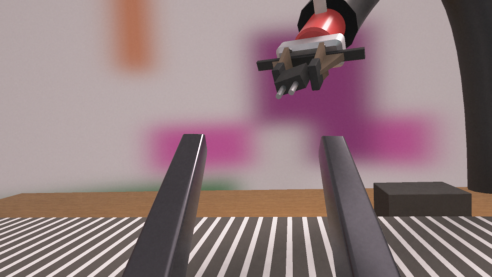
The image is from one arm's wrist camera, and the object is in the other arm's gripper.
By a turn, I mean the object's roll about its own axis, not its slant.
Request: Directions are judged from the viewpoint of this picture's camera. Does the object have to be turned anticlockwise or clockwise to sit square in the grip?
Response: clockwise
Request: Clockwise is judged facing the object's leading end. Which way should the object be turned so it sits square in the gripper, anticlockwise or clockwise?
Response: clockwise
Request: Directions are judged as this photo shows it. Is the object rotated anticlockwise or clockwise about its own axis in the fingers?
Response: anticlockwise
